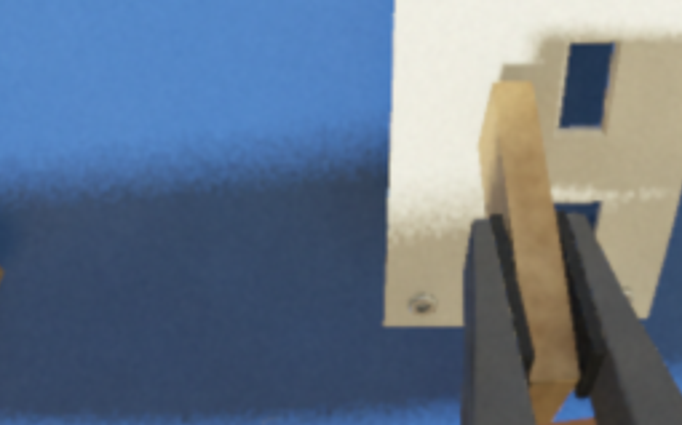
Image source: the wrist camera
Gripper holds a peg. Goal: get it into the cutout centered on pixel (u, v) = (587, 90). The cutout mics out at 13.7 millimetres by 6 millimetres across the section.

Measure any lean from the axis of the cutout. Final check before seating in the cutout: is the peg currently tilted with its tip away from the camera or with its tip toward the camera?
It is tilted with its tip 16° toward the camera.

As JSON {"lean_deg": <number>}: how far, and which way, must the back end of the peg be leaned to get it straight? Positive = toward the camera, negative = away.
{"lean_deg": 16}

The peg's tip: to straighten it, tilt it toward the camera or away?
Away, by 16°.

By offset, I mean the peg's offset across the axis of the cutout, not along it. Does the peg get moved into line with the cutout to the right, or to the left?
right

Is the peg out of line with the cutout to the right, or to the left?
left

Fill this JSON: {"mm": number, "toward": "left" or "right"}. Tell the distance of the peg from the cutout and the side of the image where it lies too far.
{"mm": 10.9, "toward": "left"}

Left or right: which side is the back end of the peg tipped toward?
Left
